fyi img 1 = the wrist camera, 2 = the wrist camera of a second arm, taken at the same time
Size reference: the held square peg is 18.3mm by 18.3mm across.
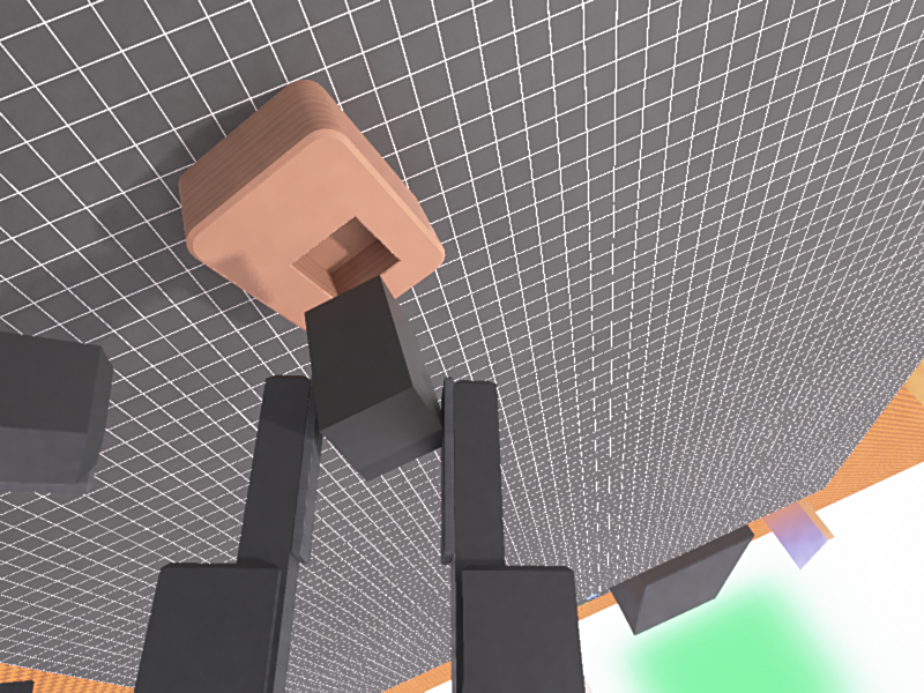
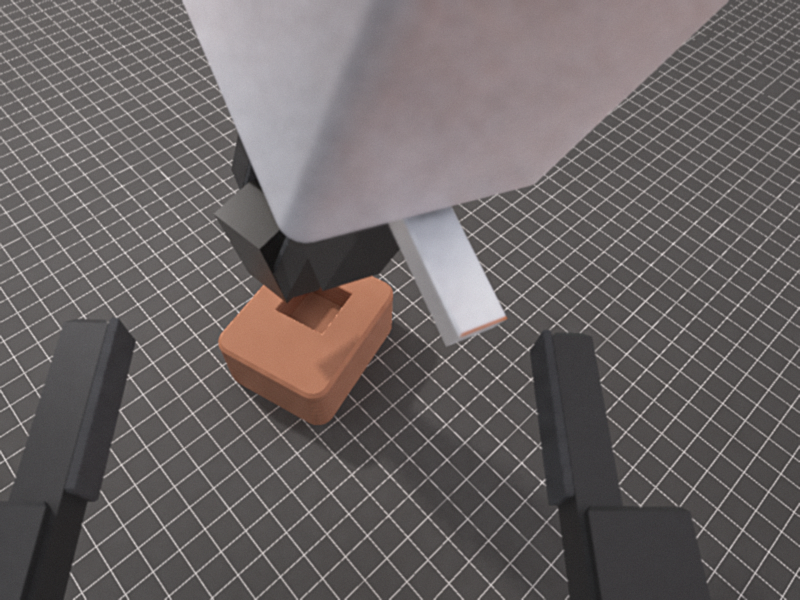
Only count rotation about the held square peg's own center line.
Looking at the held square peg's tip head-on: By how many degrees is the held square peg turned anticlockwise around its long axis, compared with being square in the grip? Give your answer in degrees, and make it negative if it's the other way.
-26

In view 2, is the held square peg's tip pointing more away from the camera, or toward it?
Away

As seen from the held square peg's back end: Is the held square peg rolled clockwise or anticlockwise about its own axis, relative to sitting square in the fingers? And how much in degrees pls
26° anticlockwise

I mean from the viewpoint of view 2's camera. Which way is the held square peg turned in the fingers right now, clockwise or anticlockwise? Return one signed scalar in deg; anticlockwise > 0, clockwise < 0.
26

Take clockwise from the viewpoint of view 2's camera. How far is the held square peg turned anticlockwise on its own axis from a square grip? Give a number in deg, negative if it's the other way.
26
